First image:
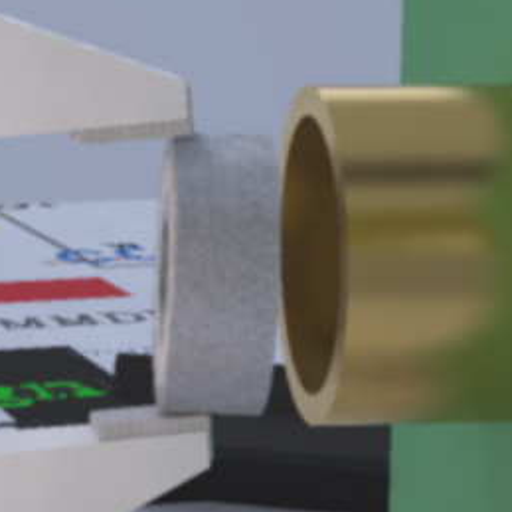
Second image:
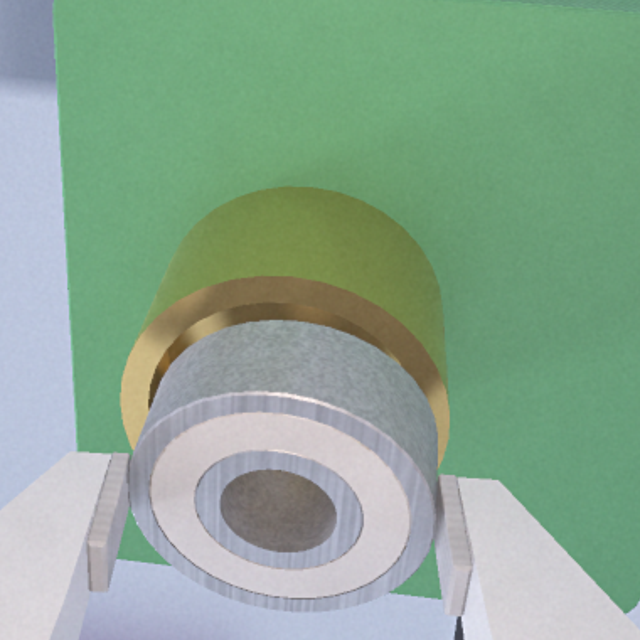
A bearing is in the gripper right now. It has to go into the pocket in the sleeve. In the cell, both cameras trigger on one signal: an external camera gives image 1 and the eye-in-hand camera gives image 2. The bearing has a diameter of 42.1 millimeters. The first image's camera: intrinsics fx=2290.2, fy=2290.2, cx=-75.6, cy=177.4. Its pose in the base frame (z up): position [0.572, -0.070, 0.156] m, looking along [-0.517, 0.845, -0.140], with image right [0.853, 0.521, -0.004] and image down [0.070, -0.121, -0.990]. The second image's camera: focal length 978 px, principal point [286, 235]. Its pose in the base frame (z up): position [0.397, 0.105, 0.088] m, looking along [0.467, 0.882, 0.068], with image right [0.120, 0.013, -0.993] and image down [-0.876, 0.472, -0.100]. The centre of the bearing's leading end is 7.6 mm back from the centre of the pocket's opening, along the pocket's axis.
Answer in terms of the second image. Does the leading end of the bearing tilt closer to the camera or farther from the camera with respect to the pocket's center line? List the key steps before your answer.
Leading end at [293, 434]
10 mm back along its center line: [283, 485]
If it were straight, that would be at [286, 480]
The difference has a component of 5.1 px farther from the camera
At about 5.54 px/mm, that's 5.1 / 5.54 = 0.9 mm
Its rear end leans asin(0.9 / 10) = 5° that way, so its leading end points closer to the camera
Final answer: closer
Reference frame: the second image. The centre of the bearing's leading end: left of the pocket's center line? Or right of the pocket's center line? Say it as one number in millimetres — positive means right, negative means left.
2.1
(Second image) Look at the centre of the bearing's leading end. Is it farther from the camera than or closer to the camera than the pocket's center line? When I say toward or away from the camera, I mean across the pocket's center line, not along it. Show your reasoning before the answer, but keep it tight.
The second image: leading end at [293, 434], pocket at [282, 419]
The first image: leading end at [263, 274], pocket at [308, 255]
Let g be the gap along the axis, d the offset away from the second image's camera, and s the offset to the right in the second image
s ≈ 2.1 mm
In the second image it looks 1.9 mm out along the axis: 0.62 g + 0.78 d - 0.01 s = 1.9
In the first image it looks 6.8 mm out along the axis: 0.98 g + 0.21 d + 0.05 s = 6.8
Solving: g = 7.6 mm, d = -3.6 mm
Final answer: closer
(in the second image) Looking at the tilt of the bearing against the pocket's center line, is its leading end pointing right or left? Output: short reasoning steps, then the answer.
Leading end at [293, 434]
10 mm back along its center line: [283, 485]
If it were straight, that would be at [286, 480]
The difference has a component of 2.3 px left
At about 7.24 px/mm, that's 2.3 / 7.24 = 0.3 mm
Its rear end leans asin(0.3 / 10) = 2° that way, so its leading end points right
Final answer: right
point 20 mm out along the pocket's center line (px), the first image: [177, 256]
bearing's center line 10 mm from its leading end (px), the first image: [196, 272]
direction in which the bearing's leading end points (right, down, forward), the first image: [1.00, 0.04, -0.03]
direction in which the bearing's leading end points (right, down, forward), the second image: [0.15, -0.53, 0.83]
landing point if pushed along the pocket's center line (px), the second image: [298, 403]
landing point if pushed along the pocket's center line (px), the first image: [313, 274]
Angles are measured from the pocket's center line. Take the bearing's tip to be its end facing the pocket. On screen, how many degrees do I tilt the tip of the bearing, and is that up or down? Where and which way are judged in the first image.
3°, up
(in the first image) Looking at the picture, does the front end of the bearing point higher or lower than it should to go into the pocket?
lower
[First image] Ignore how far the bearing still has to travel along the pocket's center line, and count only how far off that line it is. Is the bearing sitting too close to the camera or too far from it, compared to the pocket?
Too close
